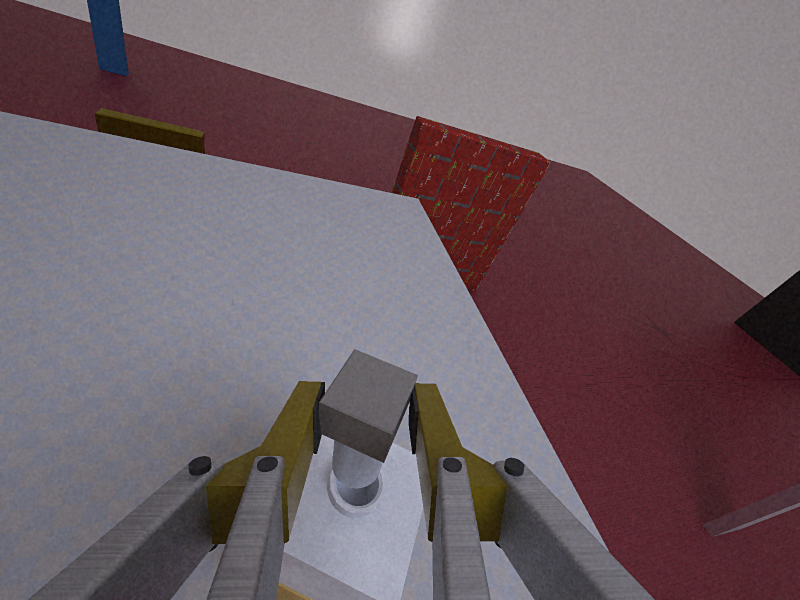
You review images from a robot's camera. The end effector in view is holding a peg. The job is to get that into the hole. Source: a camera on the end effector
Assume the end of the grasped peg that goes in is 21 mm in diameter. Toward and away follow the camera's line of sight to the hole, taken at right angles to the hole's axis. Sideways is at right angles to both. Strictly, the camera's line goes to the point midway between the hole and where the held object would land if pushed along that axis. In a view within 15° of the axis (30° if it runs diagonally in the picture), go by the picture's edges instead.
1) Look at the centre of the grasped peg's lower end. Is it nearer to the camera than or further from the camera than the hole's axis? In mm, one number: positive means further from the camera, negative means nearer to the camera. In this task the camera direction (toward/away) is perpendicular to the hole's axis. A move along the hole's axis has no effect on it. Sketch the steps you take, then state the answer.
Leading end at [356, 464], hole at [358, 481]
Gap along the axis ≈ 41.4 mm
Pushed straight in, it lands at [337, 501]
Its miss has a component of 29.2 px nearer to the camera
Scale that way ≈ 2.01 px/mm
Offset = 29.2 / 2.01 = 14.5 mm
Answer: -14.5
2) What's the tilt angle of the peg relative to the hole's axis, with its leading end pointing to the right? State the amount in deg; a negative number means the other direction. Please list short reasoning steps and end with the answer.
Leading end at [356, 464]
50 mm back along its center line: [369, 397]
If it were straight, that would be at [390, 399]
The difference has a component of 18.9 px to the left
At about 2.92 px/mm, that's 18.9 / 2.92 = 6.5 mm
Its top leans asin(6.5 / 50) = 7° that way, so its leading end points to the right
Answer: 7
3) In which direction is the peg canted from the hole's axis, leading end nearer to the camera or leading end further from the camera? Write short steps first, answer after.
Leading end at [356, 464]
50 mm back along its center line: [369, 397]
If it were straight, that would be at [390, 399]
The difference has a component of 8.5 px nearer to the camera
At about 2.4 px/mm, that's 8.5 / 2.4 = 3.5 mm
Its top leans asin(3.5 / 50) = 4° that way, so its leading end points further from the camera
Answer: further
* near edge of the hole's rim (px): [347, 501]
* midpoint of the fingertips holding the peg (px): [367, 402]
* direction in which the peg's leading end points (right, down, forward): [-0.17, 0.75, 0.64]
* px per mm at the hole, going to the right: 1.9
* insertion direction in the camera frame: [-0.31, 0.73, 0.61]
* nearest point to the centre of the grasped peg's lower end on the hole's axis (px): [380, 442]
